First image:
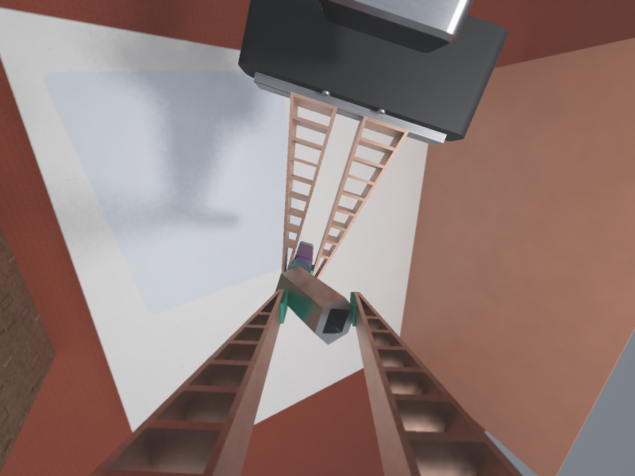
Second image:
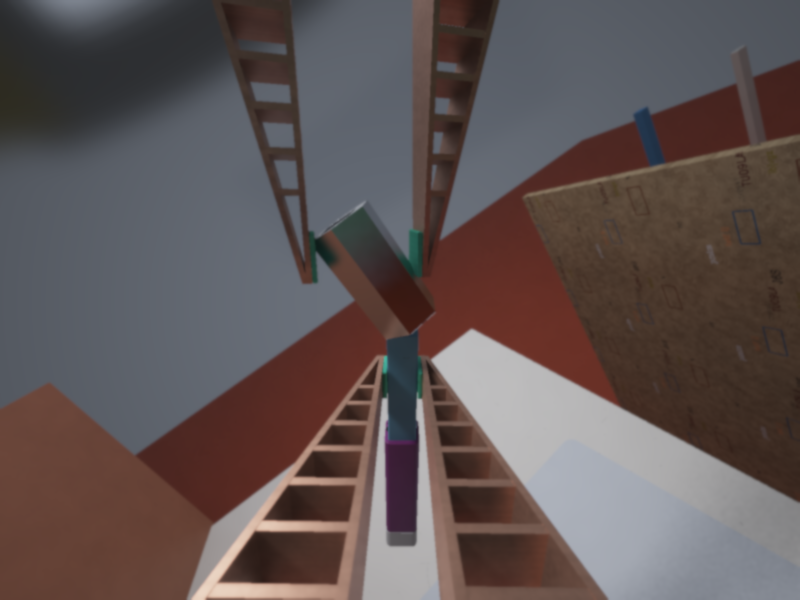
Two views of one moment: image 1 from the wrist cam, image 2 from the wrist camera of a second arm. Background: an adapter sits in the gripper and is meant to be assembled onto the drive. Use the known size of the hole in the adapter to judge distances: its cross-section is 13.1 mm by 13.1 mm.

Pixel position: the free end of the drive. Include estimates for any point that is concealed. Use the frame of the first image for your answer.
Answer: (297, 286)
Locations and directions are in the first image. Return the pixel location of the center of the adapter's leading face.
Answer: (292, 284)
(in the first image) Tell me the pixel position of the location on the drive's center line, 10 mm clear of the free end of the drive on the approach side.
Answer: (295, 292)
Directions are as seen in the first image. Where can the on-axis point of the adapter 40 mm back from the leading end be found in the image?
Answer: (329, 315)
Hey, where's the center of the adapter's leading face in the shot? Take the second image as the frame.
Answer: (410, 318)
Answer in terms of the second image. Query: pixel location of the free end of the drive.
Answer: (402, 329)
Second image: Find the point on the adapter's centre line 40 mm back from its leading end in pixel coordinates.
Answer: (349, 234)
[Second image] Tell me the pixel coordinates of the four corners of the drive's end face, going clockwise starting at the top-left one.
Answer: (387, 322), (417, 322), (418, 337), (386, 336)
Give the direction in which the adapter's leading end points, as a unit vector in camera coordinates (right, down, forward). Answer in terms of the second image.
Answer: [0.55, 0.76, 0.34]
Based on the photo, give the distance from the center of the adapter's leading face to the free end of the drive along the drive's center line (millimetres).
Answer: 6.5 mm
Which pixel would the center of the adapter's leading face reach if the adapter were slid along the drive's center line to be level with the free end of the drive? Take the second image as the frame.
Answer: (410, 333)
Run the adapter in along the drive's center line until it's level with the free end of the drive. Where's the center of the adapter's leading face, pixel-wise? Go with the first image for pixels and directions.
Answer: (293, 281)
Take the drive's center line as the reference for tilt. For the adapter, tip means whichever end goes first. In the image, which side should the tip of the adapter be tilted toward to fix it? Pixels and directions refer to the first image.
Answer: Right
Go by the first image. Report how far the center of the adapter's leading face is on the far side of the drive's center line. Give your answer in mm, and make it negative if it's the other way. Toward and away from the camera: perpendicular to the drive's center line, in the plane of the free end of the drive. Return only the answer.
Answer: -3.2
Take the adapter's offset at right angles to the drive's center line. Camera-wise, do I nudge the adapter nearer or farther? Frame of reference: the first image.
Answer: farther
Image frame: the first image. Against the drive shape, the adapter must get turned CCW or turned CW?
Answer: CCW
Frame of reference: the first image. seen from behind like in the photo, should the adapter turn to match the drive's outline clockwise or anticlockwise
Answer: anticlockwise
